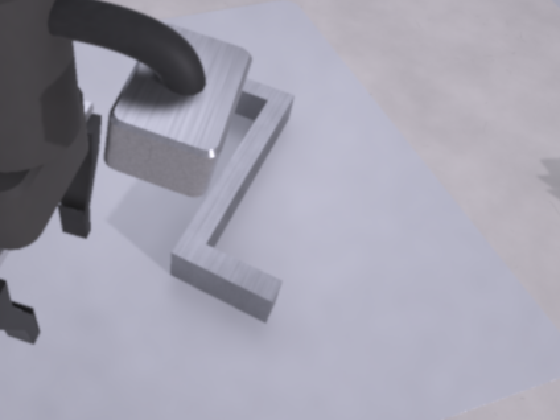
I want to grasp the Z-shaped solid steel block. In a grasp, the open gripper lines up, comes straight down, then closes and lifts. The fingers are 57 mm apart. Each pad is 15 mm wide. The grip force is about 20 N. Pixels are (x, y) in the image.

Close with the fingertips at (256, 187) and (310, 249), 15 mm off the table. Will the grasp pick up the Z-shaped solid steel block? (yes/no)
no
